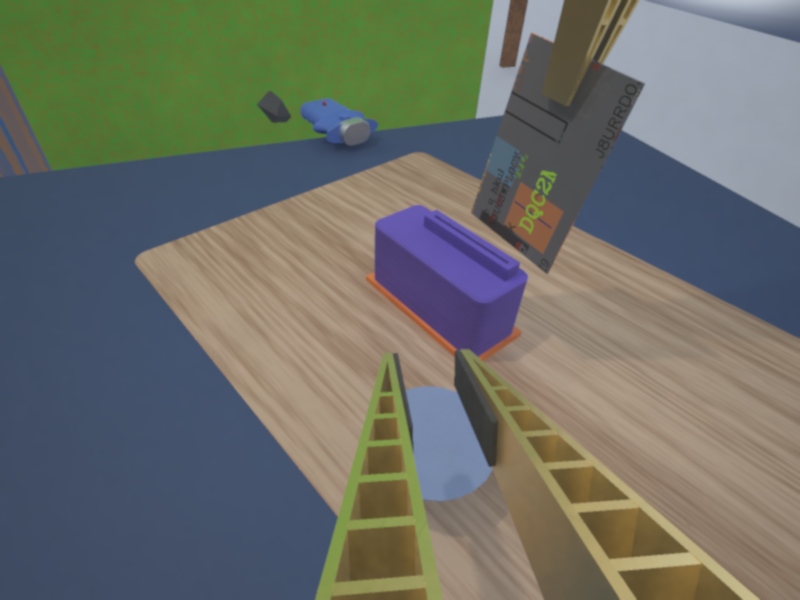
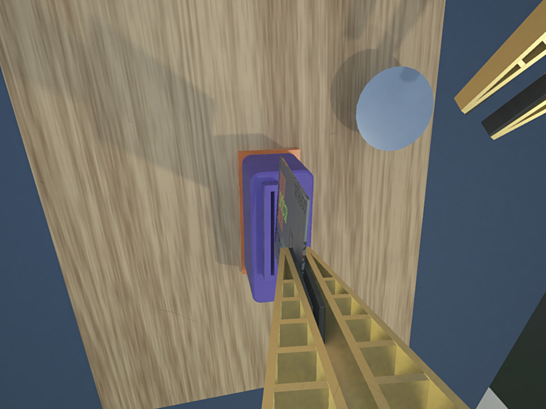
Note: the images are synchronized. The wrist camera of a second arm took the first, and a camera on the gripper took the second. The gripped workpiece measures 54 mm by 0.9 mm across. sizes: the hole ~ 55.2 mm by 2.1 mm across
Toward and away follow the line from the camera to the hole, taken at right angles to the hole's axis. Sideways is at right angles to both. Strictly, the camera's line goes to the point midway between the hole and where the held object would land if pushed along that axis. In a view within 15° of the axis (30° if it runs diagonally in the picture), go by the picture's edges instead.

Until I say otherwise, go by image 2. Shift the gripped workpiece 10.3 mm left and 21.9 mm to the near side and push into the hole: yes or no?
No. That move goes the wrong way. Tilt the gripped workpiece's tail end 3° right and 7° to the far side, pivoting on its leading end. Twist it 4° counterclockwise, as seen from its tail end. Move the gripped workpiece 10.3 mm left and 21.9 mm to the far side. Then guide it straight in.
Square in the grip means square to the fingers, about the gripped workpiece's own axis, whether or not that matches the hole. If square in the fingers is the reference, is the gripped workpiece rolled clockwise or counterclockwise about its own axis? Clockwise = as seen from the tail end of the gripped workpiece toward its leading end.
Clockwise
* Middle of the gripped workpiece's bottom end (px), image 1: [506, 241]
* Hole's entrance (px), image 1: [469, 237]
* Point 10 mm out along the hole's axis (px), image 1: [472, 221]
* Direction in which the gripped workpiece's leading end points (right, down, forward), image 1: [-0.18, 0.73, 0.66]
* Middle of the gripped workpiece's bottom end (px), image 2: [277, 204]
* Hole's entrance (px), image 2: [272, 235]
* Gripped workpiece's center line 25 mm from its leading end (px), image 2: [282, 219]
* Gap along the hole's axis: 11.1 mm
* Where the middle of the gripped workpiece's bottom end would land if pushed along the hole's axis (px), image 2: [273, 197]
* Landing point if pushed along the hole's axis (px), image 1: [502, 259]
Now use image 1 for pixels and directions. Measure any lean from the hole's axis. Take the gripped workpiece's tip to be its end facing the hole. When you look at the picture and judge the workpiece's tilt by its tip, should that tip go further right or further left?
The tip should go further right.
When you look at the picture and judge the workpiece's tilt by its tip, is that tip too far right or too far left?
The tip is too far left.
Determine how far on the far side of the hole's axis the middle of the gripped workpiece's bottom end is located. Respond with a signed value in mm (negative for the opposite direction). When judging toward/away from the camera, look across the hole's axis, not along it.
-14.7
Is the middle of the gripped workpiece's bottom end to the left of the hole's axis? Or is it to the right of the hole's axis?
Right
